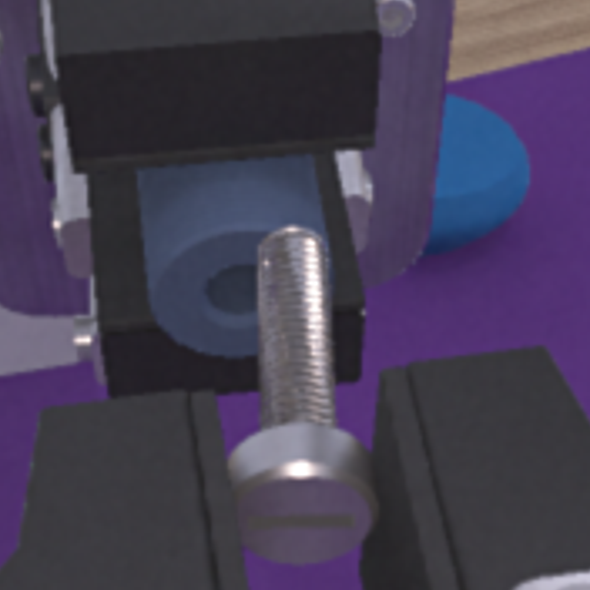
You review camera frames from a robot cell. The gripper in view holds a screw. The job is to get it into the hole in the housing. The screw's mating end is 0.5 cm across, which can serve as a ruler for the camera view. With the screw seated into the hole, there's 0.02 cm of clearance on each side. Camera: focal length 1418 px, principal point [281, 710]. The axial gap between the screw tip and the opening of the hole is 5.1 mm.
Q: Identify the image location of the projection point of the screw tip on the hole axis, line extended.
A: [249, 347]
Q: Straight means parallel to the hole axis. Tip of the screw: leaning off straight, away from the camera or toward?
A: Away
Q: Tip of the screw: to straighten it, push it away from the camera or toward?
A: Toward
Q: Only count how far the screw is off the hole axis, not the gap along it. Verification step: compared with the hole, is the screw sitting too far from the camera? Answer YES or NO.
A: NO
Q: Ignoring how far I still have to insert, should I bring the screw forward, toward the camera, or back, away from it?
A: I should bring it back.
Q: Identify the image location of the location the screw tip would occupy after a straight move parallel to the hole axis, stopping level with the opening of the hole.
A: [283, 201]
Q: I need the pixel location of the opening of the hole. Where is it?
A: [242, 297]
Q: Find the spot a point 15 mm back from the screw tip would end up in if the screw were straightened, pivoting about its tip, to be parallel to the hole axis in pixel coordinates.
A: [320, 424]
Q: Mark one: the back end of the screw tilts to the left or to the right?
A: left
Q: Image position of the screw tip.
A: [292, 253]
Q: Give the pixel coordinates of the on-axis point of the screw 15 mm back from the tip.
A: [297, 412]
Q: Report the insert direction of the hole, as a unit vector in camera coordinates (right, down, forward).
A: [-0.12, -0.89, 0.45]
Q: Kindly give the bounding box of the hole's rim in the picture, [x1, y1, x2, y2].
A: [207, 271, 277, 321]
